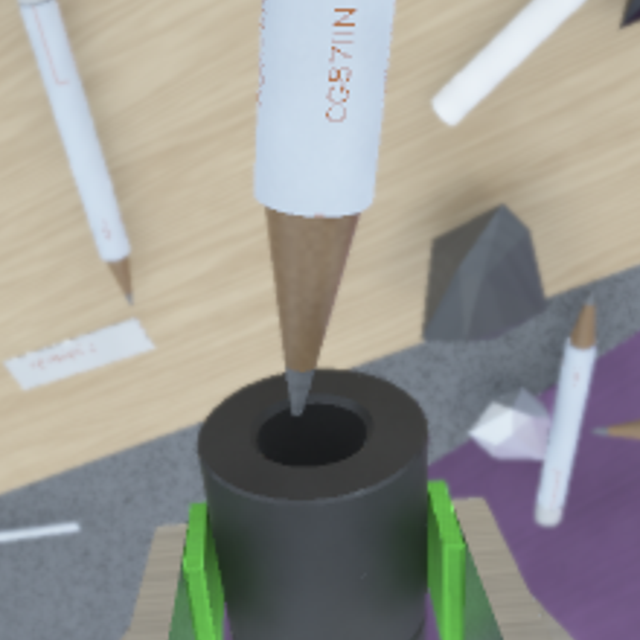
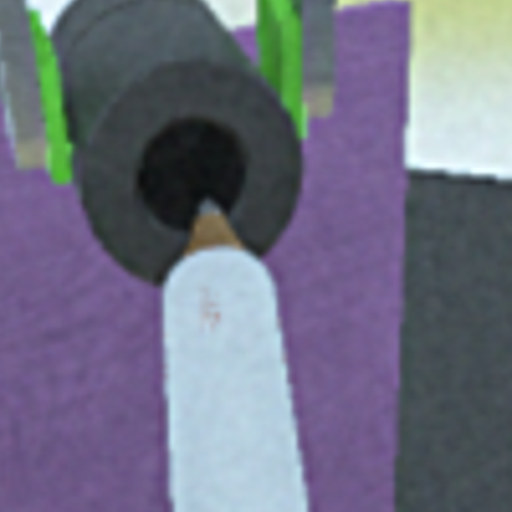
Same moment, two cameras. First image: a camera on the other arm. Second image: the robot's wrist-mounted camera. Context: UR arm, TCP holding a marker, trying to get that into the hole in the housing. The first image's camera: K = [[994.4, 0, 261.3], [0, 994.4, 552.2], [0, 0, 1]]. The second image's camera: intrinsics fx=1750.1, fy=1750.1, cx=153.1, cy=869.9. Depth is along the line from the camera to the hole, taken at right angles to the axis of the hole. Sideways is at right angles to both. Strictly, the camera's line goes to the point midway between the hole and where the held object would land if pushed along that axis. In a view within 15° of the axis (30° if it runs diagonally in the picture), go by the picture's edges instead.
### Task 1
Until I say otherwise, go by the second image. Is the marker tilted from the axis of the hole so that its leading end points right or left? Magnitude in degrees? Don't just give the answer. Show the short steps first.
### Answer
Leading end at (209, 205)
50 mm back along its center line: (230, 419)
If it were straight, that would be at (305, 377)
The difference has a component of 85.7 px left
At about 10.63 px/mm, that's 85.7 / 10.63 = 8.1 mm
Its back end leans asin(8.1 / 50) = 9° that way, so its leading end points right
Final answer: 9° right
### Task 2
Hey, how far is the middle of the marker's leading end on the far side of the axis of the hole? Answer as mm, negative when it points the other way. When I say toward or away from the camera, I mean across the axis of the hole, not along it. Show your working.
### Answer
The second image: leading end at (209, 205), hole at (193, 179)
The first image: leading end at (296, 412), hole at (311, 428)
Let g be the gap along the axis, d the offset away from the second image's camera, and s the offset to the right in the second image
s ≈ 0.1 mm
In the second image it looks 3.4 mm out along the axis: 0.34 g + 0.94 d = 3.4
In the first image it looks 2.0 mm out along the axis: 0.82 g + 0.53 d - 0.23 s = 2.0
Solving: g = 0.2 mm, d = 3.6 mm
Final answer: 3.6
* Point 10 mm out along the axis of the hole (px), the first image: (304, 352)
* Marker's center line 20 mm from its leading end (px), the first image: (309, 244)
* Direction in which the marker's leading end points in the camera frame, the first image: [-0.04, 0.78, 0.62]
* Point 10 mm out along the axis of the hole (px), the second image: (209, 207)
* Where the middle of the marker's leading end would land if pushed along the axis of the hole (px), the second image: (208, 205)
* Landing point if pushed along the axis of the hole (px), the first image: (297, 414)
